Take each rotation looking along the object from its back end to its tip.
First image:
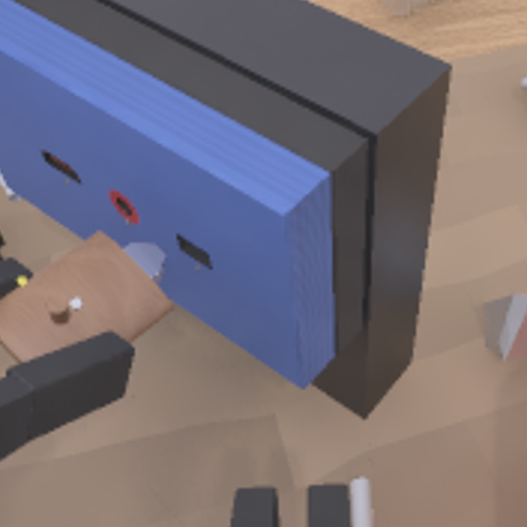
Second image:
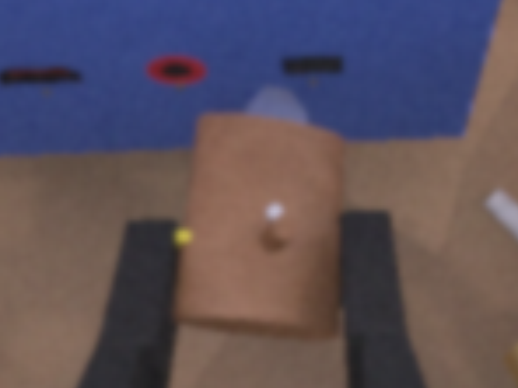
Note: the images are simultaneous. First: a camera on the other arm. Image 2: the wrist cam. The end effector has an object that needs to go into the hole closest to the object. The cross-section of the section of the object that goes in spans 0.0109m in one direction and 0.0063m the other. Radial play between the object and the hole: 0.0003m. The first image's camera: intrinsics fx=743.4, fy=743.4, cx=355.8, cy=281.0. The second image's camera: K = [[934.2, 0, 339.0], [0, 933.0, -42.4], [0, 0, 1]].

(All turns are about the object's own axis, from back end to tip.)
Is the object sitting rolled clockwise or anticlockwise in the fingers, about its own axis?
Clockwise
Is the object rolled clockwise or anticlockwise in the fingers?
Clockwise
